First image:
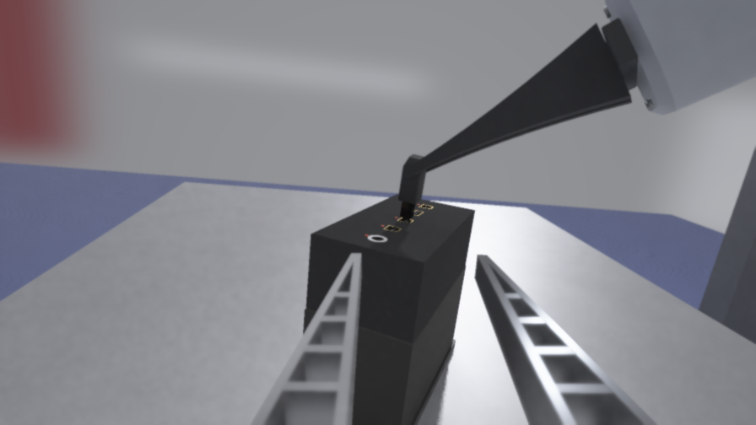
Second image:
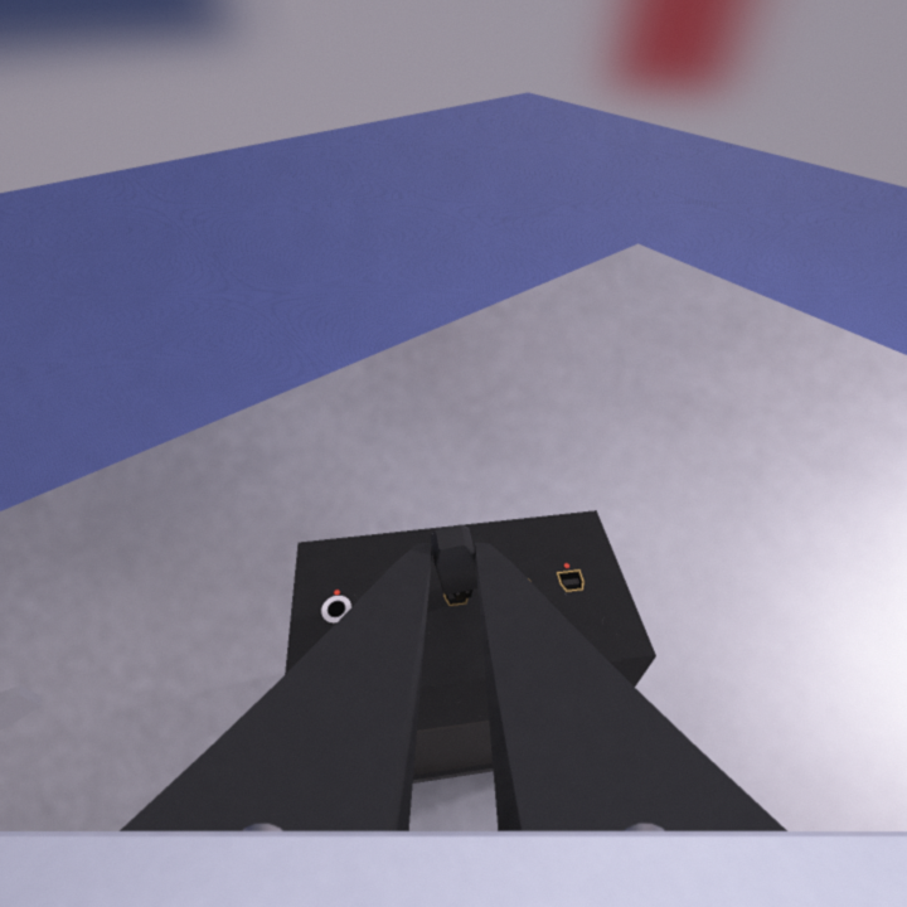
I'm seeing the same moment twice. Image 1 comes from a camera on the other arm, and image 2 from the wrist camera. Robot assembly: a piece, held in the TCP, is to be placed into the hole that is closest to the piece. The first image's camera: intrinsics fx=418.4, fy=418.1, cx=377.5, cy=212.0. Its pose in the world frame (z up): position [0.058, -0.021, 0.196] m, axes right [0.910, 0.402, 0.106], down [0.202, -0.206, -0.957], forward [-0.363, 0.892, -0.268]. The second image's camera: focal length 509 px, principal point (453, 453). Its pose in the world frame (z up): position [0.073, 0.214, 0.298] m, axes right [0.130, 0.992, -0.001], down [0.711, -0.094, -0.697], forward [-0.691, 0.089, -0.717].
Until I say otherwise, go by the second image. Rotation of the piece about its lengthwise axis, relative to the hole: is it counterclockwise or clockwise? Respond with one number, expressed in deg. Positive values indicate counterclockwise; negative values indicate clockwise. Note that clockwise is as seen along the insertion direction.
2
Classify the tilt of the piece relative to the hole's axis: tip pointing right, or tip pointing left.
right
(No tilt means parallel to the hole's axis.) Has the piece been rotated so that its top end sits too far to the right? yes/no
no
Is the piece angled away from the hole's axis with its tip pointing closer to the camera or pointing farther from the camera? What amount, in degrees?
5 degrees farther
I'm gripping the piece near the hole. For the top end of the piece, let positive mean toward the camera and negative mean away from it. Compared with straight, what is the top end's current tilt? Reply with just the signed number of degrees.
5
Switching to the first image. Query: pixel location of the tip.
(406, 216)
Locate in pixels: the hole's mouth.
(405, 220)
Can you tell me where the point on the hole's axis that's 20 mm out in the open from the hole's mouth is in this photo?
(409, 190)
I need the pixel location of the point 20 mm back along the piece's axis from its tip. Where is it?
(411, 187)
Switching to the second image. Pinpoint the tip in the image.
(462, 590)
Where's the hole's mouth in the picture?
(456, 594)
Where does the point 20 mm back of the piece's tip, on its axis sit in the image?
(456, 566)
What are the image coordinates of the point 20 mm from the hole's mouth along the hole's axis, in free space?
(456, 566)
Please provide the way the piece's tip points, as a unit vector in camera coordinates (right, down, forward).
[0.11, 0.63, 0.77]
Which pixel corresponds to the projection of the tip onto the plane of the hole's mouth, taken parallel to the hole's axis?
(462, 592)
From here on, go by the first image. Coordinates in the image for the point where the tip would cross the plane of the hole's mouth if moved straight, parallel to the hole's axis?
(406, 219)
